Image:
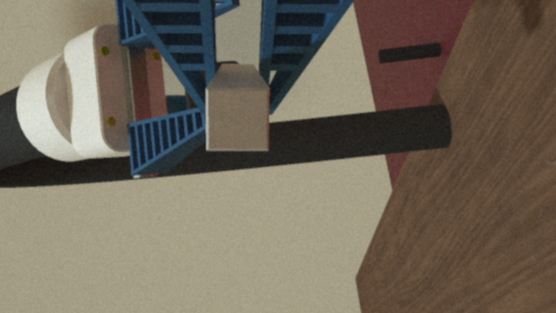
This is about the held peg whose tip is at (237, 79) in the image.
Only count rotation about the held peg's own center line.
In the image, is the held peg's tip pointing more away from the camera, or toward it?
Away

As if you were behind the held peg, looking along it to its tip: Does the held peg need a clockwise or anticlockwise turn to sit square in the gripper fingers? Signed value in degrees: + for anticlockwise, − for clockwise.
0

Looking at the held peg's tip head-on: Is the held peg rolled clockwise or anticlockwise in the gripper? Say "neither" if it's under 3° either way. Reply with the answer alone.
neither
